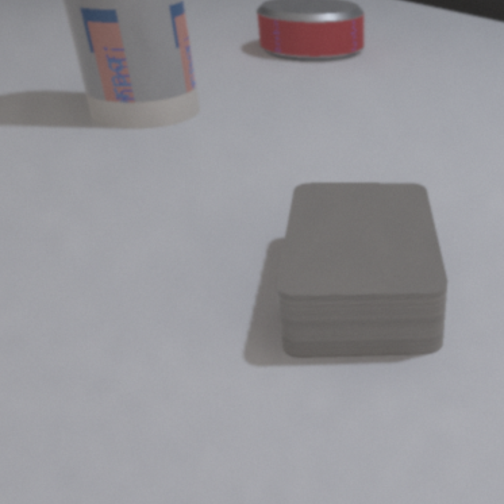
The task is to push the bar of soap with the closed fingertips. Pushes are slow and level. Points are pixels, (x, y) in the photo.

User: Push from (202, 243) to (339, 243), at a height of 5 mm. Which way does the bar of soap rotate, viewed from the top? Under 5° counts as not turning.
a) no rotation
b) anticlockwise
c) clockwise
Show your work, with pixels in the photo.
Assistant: In the photo, it goes mostly right.
The center of mass is at (362, 259). Projected to the push's height, it's at (362, 274).
The push's line passes above the center of mass.
Pushing right, above the center of mass, turns it clockwise.
Answer: c
